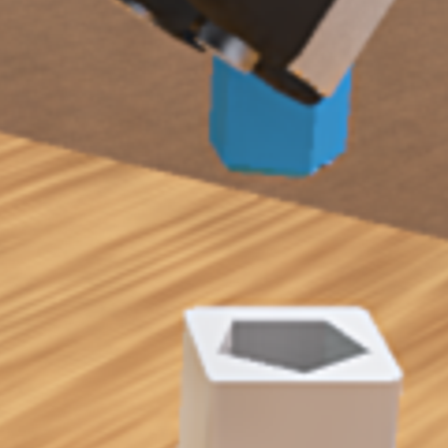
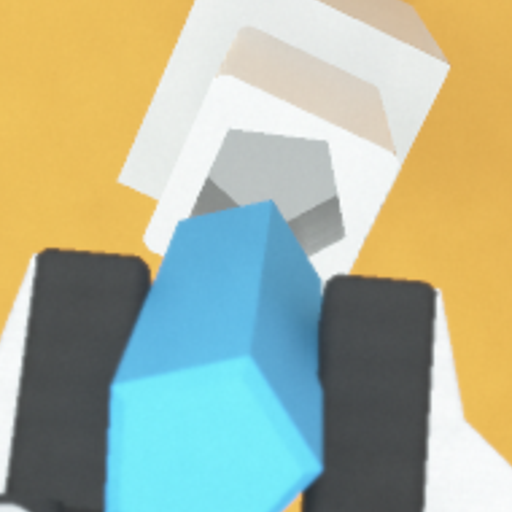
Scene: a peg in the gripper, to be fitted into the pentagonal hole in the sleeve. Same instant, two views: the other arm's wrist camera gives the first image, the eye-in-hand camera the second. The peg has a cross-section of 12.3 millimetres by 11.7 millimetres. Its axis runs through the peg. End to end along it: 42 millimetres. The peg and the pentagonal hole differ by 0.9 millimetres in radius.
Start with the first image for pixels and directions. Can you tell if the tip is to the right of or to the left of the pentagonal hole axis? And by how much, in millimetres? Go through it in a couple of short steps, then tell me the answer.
Tip at (273, 160), pentagonal hole at (290, 343)
Gap along the axis ≈ 17.1 mm
Pushed straight in, it lands at (261, 340)
Its miss has a component of 28.7 px left
Scale that way ≈ 10.95 px/mm
Offset = 28.7 / 10.95 = 2.6 mm
So: 2.6 mm left

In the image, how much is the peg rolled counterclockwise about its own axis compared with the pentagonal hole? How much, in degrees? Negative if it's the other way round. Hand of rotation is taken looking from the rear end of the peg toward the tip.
20
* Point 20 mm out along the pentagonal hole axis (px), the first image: (305, 130)
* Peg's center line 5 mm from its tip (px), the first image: (277, 105)
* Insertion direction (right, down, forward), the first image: [-0.03, 0.90, 0.43]
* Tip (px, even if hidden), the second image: (241, 270)
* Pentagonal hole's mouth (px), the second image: (270, 202)
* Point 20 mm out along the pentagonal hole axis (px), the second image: (262, 255)
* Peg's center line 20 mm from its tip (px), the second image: (227, 344)
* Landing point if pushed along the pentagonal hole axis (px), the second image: (250, 223)

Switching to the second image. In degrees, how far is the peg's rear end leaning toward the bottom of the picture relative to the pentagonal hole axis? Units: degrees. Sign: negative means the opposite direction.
0
